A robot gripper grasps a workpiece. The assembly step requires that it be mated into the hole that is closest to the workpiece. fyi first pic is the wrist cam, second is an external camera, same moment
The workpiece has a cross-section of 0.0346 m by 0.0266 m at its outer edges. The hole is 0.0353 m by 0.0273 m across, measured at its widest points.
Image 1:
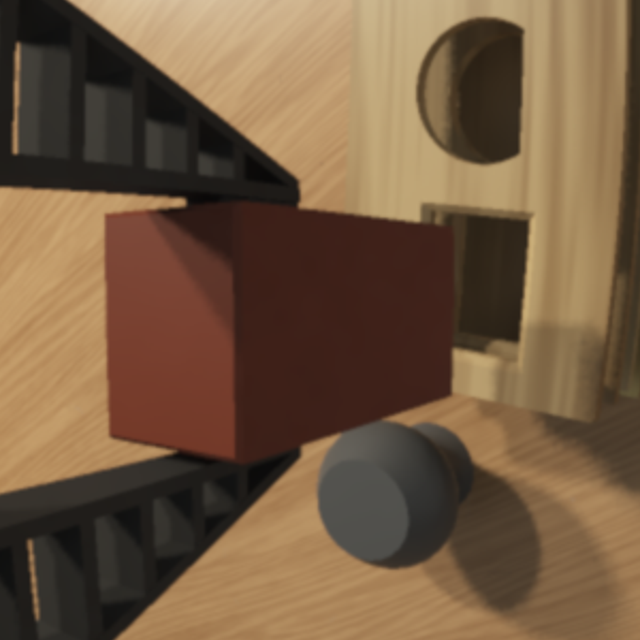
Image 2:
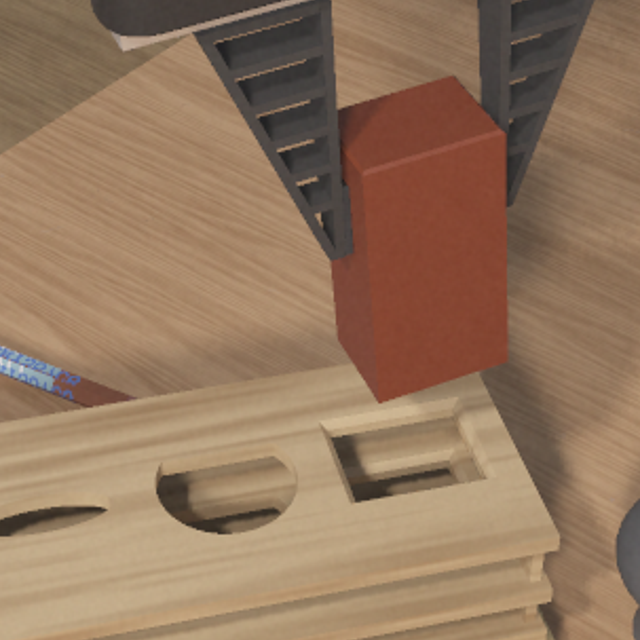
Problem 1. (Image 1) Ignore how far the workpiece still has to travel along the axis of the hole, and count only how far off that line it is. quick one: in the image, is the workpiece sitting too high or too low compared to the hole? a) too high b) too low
b
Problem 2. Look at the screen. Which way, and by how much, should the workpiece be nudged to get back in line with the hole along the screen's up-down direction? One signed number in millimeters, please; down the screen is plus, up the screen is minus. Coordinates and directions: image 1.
-1.5 mm
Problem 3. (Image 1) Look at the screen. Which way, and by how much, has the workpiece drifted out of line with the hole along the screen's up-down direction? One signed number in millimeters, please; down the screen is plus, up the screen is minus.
+1.5 mm
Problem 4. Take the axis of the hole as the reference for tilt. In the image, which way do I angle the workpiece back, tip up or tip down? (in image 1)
Tip up
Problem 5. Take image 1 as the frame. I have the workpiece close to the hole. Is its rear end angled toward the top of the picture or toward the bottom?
Top
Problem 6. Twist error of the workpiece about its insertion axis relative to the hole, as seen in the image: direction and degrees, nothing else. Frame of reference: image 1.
counterclockwise 7°
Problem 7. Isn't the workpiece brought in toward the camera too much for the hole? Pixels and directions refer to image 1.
No
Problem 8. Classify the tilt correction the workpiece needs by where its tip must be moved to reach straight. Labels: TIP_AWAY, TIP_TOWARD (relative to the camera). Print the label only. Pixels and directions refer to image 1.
TIP_TOWARD
